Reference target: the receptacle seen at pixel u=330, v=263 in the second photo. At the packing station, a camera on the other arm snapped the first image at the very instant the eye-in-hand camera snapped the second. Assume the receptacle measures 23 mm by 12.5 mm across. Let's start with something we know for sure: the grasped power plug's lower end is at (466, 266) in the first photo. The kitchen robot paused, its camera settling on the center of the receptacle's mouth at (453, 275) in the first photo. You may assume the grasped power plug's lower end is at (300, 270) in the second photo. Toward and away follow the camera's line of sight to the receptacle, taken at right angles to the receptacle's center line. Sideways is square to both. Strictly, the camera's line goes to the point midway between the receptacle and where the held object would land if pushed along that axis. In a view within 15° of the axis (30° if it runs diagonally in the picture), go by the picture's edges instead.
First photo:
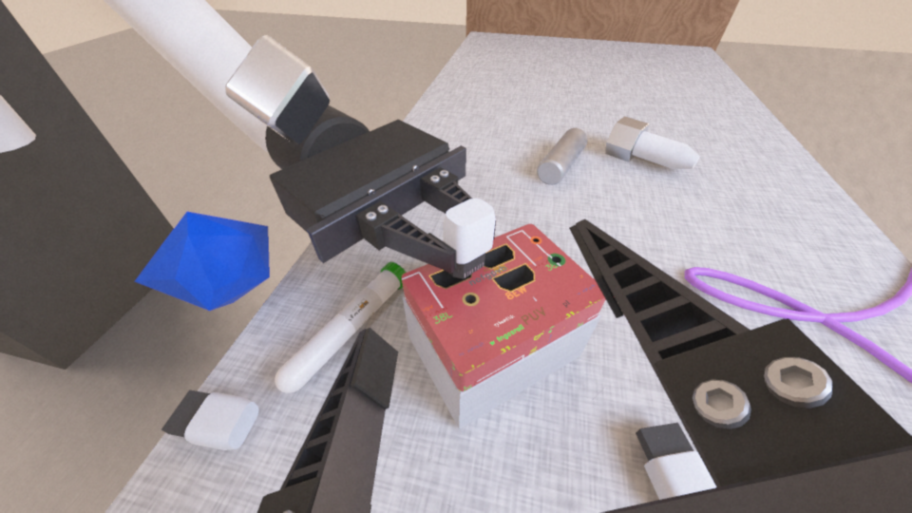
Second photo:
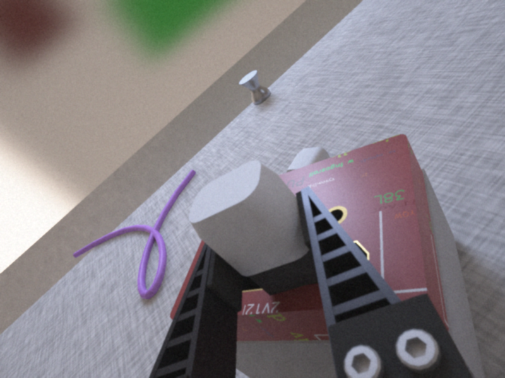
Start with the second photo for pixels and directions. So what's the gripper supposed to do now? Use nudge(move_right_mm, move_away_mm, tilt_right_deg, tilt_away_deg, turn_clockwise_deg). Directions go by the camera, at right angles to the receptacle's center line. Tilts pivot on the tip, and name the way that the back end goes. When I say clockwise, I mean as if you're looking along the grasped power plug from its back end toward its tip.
nudge(8.8, -5.2, 1, 0, 10)
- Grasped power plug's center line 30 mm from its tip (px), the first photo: (469, 226)
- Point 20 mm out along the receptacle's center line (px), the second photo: (298, 223)
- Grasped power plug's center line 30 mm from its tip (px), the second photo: (245, 213)
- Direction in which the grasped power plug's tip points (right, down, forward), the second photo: [0.58, 0.65, 0.49]
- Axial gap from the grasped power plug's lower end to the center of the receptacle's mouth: 0.5 mm
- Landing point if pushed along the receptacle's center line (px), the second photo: (301, 271)
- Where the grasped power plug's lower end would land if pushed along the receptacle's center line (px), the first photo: (466, 267)
